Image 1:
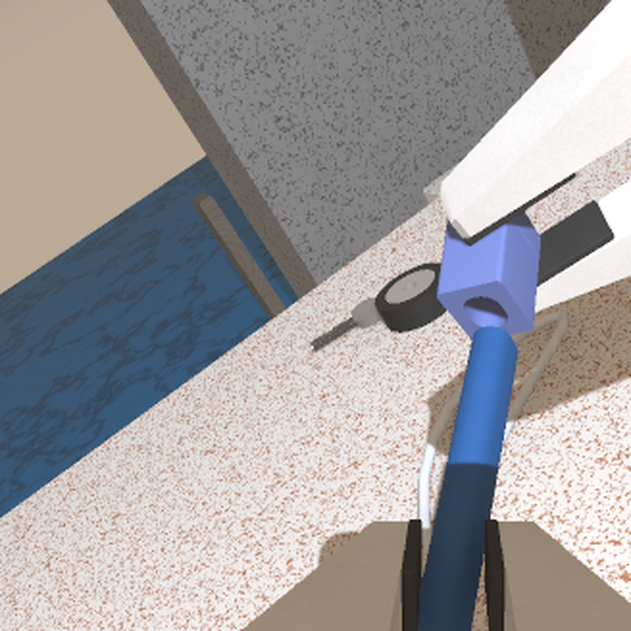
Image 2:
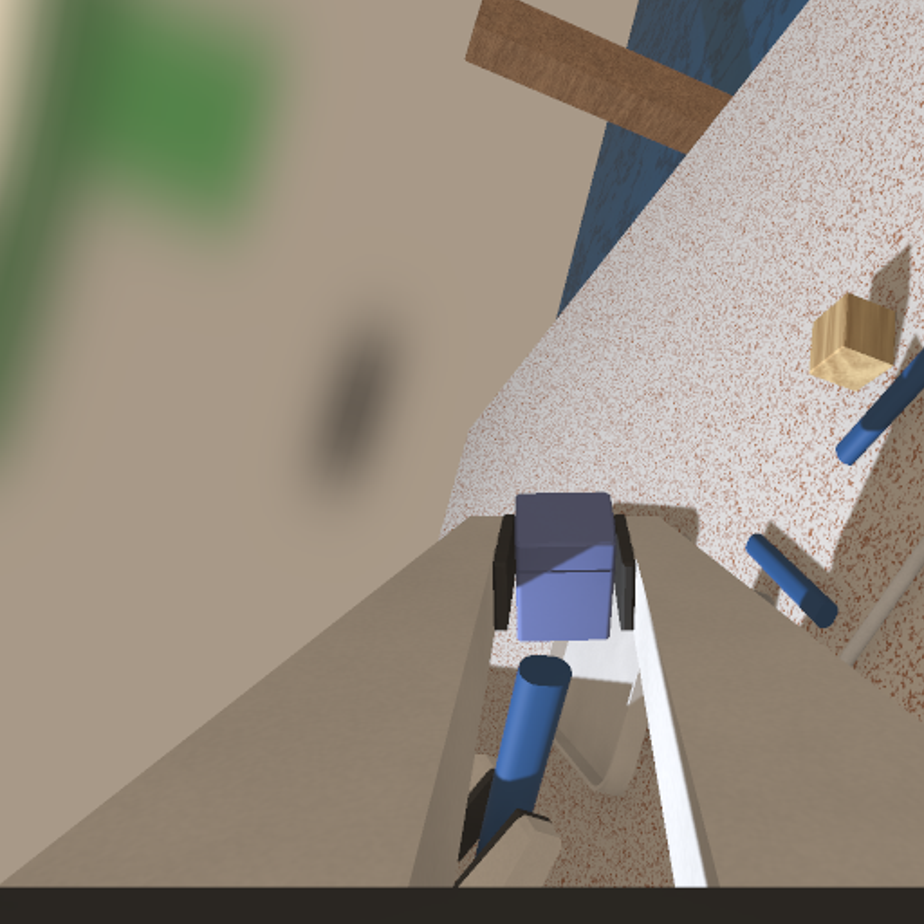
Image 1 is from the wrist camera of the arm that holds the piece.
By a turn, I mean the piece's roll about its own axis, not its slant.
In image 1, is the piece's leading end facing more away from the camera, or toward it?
away
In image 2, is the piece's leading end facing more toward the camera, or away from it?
toward
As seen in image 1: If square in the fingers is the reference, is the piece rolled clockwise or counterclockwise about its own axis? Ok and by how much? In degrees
counterclockwise, 26 degrees
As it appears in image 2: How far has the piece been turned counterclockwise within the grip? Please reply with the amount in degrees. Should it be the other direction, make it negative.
-26
